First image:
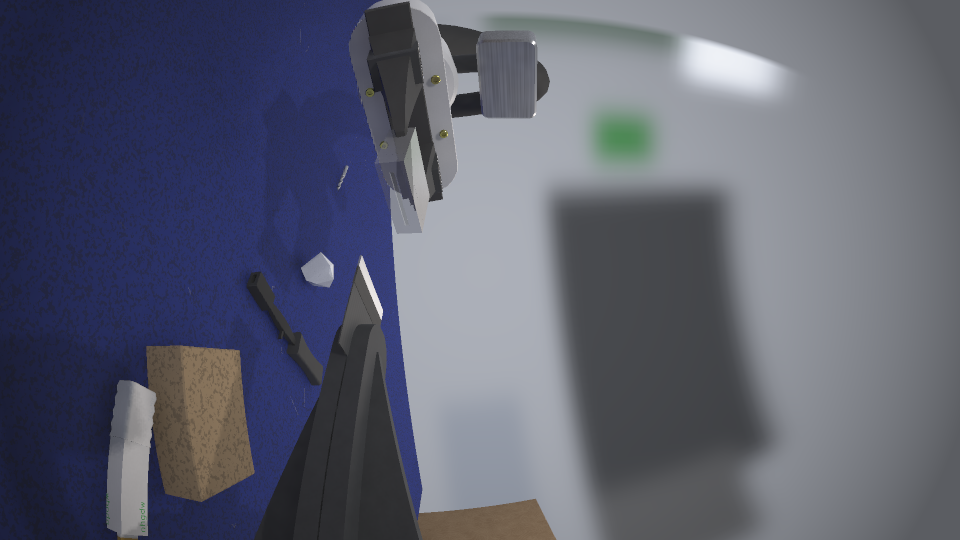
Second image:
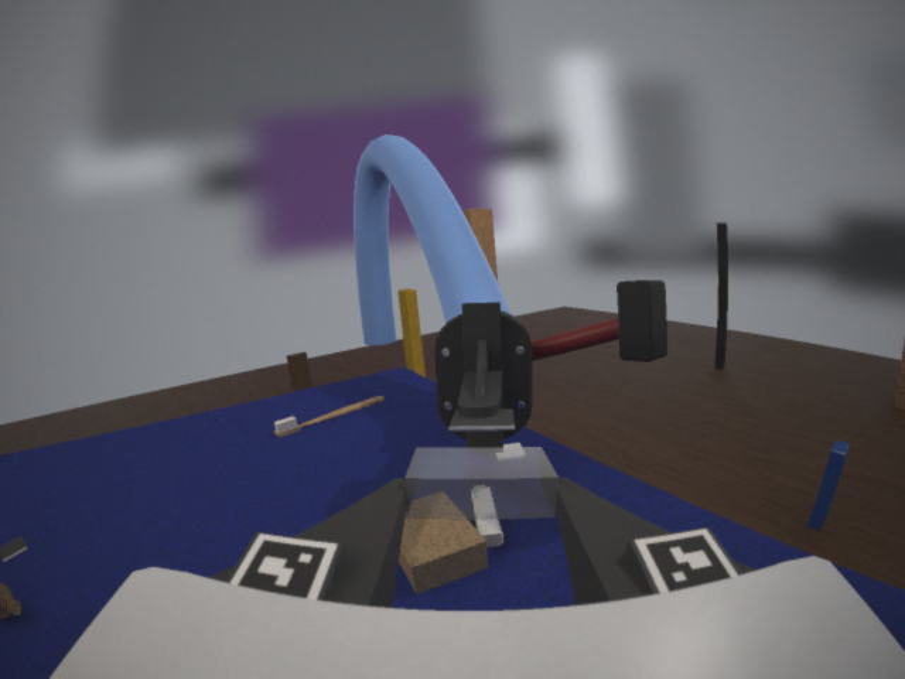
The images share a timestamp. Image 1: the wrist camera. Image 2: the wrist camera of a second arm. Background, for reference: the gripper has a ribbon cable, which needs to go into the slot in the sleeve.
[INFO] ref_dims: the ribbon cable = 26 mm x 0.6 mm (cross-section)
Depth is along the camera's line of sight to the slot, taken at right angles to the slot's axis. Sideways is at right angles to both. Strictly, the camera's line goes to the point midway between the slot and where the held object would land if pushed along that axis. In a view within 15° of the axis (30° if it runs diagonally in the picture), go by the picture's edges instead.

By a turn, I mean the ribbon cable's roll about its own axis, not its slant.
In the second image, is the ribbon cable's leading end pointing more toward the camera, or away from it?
toward
